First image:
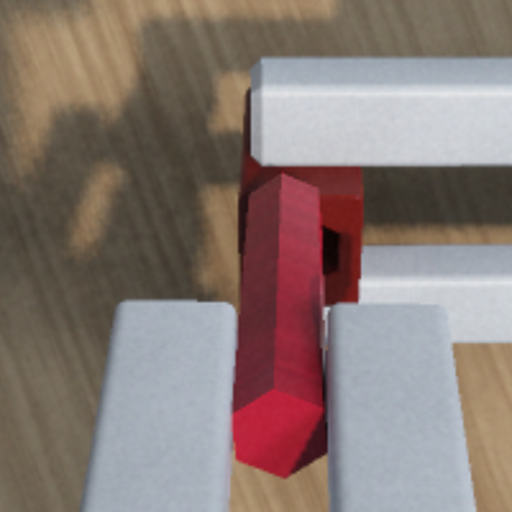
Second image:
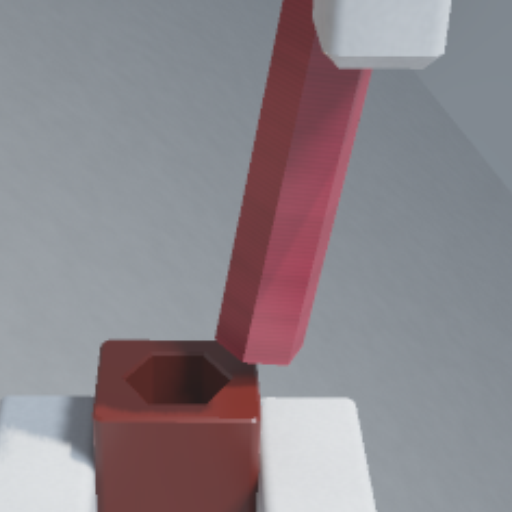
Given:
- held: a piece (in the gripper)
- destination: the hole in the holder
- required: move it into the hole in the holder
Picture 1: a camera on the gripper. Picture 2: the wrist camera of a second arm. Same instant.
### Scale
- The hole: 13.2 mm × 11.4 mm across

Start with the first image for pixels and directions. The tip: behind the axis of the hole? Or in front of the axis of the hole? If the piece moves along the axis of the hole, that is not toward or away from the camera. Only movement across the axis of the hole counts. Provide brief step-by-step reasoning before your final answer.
The first image: tip at (285, 209), hole at (300, 253)
The second image: tip at (258, 342), hole at (177, 377)
Let g be the gap along the axis, d the offset away from the first image's camera, and s the offset to the right in the first image
s ≈ -2.2 mm
In the first image it looks -6.3 mm out along the axis: 0.56 g + 0.83 d + 0.01 s = -6.3
In the second image it looks 4.4 mm out along the axis: 0.84 g - 0.55 s = 4.4
Solving: g = 3.8 mm, d = -10.1 mm
Answer: in front
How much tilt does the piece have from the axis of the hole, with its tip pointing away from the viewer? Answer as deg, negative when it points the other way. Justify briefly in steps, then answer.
If it were straight, the piece would be seen about 32° from end-on
It's seen about 24° from end-on
Its back end leans 32 - 24 = 8° toward the viewer, so its tip points away from the viewer
Answer: 8
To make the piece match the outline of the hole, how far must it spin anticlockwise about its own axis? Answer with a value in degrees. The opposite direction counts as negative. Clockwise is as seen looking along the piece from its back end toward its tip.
-7
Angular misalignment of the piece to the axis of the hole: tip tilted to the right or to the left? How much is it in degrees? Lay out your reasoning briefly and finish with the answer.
Tip at (285, 209)
50 mm back along its center line: (280, 391)
If it were straight, that would be at (282, 444)
The difference has a component of 2.0 px to the left
At about 8.84 px/mm, that's 2.0 / 8.84 = 0.2 mm
Its back end leans asin(0.2 / 50) = 0° that way
Answer: 0 degrees
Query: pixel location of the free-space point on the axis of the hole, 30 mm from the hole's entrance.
(300, 380)
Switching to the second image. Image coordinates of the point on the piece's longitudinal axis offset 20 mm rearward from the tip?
(291, 196)
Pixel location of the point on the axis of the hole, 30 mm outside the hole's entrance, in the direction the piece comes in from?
(178, 151)
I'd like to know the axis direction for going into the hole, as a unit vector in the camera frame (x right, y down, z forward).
[-0.01, 0.82, 0.57]
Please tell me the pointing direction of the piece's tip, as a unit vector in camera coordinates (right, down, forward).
[-0.16, 0.82, 0.56]
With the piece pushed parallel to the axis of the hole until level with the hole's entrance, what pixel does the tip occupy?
(257, 368)
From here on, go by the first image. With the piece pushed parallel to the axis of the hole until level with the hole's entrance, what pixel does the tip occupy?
(285, 195)
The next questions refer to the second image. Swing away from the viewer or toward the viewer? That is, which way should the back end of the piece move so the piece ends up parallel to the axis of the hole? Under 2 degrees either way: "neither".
neither
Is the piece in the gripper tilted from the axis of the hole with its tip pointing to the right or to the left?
left
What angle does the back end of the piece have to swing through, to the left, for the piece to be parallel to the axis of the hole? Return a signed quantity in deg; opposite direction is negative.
9
